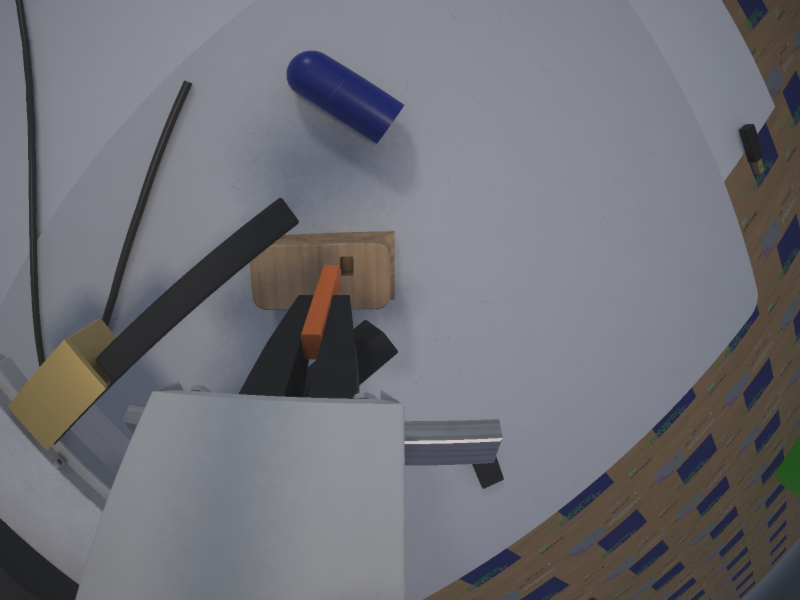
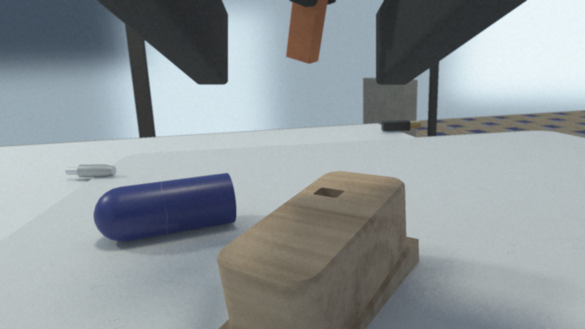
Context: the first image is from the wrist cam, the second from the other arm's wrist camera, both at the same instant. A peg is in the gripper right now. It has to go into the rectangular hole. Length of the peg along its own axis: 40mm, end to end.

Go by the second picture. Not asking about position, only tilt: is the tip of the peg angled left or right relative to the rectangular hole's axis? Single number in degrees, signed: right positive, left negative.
-14

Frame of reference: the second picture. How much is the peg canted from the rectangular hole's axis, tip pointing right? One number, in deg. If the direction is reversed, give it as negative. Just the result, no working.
-14

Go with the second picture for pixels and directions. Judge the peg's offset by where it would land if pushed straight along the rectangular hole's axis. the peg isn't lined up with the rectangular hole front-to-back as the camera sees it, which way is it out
back, away from the camera

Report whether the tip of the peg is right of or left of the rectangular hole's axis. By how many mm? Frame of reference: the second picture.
left, 4.2 mm

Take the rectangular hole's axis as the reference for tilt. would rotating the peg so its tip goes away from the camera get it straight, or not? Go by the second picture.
no

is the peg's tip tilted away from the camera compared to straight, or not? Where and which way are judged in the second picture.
yes
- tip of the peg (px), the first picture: [332, 276]
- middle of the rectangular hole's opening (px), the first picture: [346, 266]
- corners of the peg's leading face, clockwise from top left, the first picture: [323, 265], [339, 264], [341, 286], [325, 286]
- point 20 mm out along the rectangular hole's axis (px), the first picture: [341, 275]
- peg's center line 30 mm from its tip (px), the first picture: [318, 326]
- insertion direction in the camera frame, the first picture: [-0.02, -0.26, 0.96]
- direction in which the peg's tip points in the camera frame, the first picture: [0.00, -0.54, 0.84]
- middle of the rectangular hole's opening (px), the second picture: [328, 192]
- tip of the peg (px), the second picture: [302, 58]
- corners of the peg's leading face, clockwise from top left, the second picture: [285, 56], [295, 53], [319, 60], [309, 64]
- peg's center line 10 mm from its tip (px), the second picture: [306, 24]
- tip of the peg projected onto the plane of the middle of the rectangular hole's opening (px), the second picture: [315, 190]
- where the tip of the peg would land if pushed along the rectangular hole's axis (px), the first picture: [346, 255]

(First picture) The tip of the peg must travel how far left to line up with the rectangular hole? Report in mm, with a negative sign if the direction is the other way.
-0.2

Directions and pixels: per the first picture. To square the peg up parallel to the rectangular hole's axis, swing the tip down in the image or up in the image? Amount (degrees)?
down, 17 degrees

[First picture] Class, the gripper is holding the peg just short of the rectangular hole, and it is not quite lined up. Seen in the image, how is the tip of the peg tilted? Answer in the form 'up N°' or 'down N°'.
up 17°
